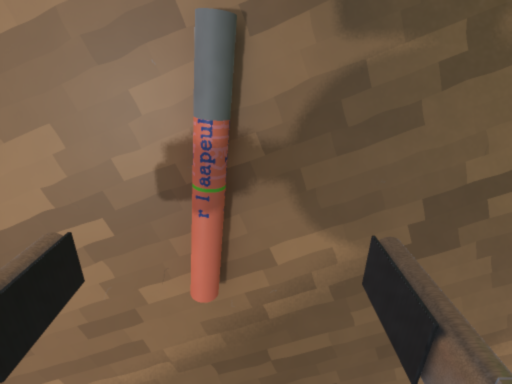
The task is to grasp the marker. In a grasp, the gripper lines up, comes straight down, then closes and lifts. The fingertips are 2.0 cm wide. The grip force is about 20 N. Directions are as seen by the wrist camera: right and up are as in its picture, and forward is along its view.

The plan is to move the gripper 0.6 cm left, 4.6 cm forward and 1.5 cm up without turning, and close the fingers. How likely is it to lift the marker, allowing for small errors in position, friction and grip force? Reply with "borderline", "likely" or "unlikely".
borderline

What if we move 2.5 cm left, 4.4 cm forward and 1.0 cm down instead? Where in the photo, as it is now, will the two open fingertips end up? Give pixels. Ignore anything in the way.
[84, 256] and [282, 259]

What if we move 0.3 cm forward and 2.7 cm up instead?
[84, 177] and [363, 181]
